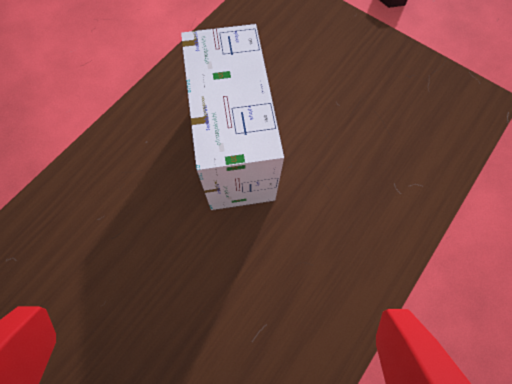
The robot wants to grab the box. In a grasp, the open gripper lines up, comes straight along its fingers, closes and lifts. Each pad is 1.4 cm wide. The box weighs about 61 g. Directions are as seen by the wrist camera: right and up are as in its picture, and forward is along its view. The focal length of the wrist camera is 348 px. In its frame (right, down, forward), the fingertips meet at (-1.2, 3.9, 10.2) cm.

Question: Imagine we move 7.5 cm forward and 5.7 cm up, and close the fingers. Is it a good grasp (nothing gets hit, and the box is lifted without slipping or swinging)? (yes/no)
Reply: yes
